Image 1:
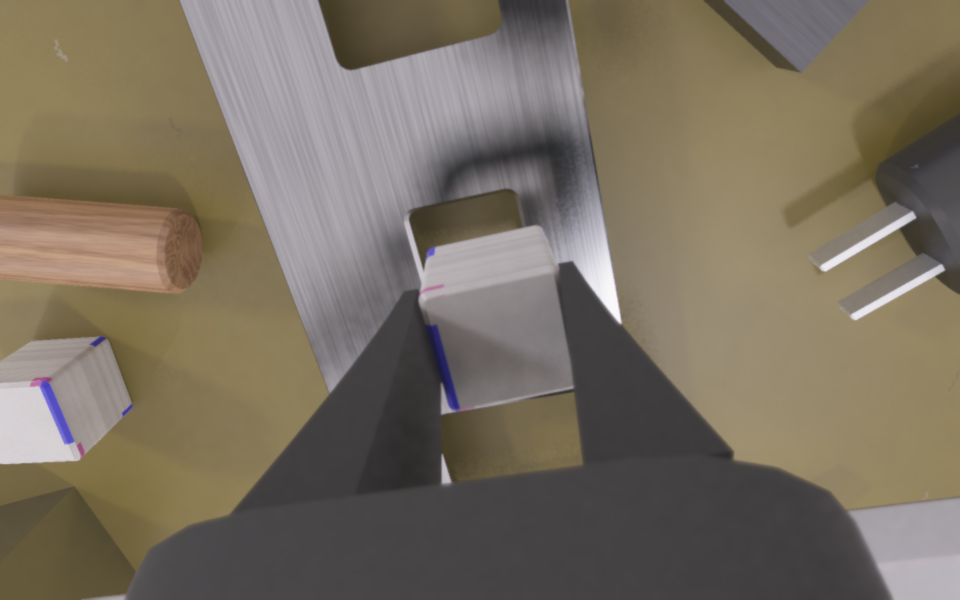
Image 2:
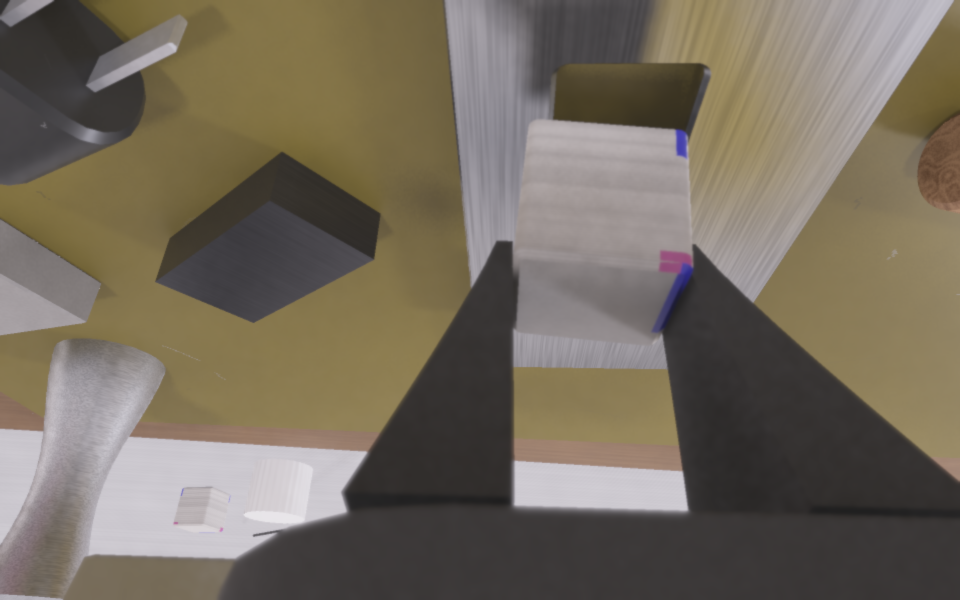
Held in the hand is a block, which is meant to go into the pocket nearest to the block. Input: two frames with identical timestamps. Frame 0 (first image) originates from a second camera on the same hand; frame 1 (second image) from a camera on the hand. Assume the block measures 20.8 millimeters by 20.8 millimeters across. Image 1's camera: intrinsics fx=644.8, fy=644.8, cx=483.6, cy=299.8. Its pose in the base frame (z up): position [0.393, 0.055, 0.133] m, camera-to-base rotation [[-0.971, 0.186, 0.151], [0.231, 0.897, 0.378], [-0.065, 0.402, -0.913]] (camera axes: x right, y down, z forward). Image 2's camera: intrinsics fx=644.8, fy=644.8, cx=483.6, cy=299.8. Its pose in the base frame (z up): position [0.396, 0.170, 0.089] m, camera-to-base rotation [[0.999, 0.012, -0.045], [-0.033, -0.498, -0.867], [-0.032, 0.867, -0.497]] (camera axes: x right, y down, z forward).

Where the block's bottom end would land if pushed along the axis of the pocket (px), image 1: [499, 263]
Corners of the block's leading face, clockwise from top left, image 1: [431, 251], [537, 228], [556, 324], [456, 345]
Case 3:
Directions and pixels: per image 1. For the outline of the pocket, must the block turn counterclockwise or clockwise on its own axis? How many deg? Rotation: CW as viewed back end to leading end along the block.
Counterclockwise, 1°
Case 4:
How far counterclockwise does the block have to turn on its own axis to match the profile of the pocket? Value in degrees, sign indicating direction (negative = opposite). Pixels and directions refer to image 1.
1
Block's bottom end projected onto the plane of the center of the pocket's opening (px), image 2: [593, 108]
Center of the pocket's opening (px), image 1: [472, 254]
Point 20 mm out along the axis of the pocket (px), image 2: [631, 224]
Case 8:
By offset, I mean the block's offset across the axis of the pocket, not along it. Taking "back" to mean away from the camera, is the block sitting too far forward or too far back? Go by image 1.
too far back
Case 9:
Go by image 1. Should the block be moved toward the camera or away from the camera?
toward the camera
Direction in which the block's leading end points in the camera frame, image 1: [-0.02, -0.38, 0.92]
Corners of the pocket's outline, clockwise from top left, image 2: [557, 67], [708, 67], [674, 168], [549, 168]
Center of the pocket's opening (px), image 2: [621, 122]
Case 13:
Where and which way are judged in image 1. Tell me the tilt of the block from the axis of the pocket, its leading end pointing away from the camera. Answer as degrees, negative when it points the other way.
2
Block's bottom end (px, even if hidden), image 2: [598, 172]
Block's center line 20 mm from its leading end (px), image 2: [592, 290]
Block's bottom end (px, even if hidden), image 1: [495, 289]
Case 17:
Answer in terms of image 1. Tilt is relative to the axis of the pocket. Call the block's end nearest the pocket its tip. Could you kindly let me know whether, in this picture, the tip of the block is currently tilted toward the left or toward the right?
The tip is tilted toward the left.
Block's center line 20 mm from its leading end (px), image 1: [501, 337]
